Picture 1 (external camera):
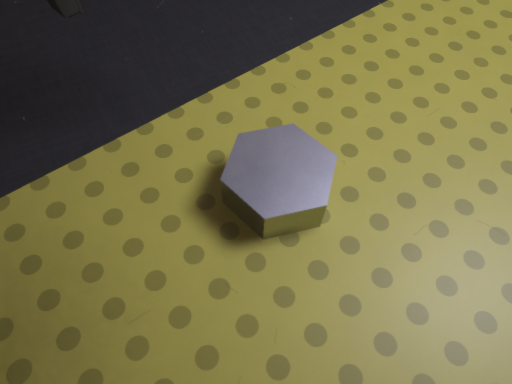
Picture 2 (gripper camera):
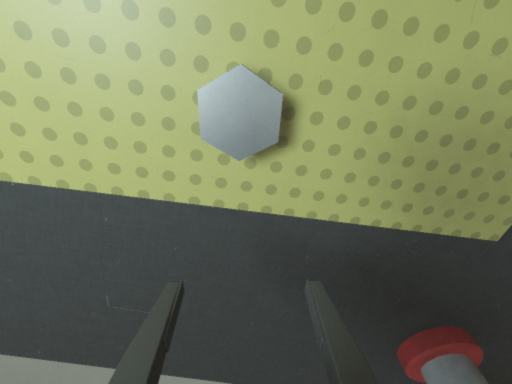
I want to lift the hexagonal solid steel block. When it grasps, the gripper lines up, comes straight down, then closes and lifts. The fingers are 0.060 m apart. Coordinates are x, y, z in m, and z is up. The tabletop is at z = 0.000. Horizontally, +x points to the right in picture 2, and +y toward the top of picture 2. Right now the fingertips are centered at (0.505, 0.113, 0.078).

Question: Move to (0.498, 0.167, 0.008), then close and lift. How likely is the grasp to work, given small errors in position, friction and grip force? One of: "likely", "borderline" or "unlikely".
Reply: borderline
